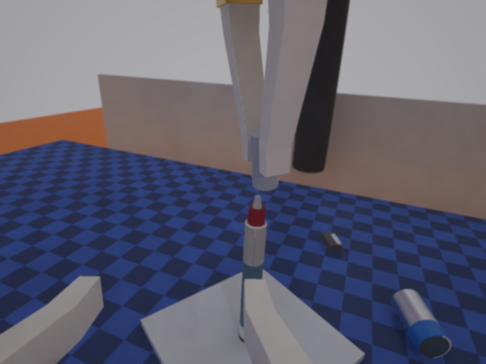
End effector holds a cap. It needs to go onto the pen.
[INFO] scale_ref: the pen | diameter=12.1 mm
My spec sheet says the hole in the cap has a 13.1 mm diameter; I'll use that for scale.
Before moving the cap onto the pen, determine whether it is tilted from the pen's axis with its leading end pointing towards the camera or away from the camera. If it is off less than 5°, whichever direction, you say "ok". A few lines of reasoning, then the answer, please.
Leading end at (265,183)
10 mm back along its center line: (264,170)
If it were straight, that would be at (266,169)
The difference has a component of 1.1 px towards the camera
At about 0.55 px/mm, that's 1.1 / 0.55 = 2.0 mm
Its back end leans asin(2.0 / 10) = 12° that way, so its leading end points away from the camera
Final answer: Away

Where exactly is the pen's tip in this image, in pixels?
(257,196)

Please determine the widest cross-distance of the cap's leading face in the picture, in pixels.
26 px

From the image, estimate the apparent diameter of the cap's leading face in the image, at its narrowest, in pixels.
14 px

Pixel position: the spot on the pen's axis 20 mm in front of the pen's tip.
(259,167)

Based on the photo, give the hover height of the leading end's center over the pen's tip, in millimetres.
10.0 mm

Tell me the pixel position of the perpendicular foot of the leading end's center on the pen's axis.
(258,182)

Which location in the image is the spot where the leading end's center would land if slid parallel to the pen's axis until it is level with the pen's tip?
(264,198)
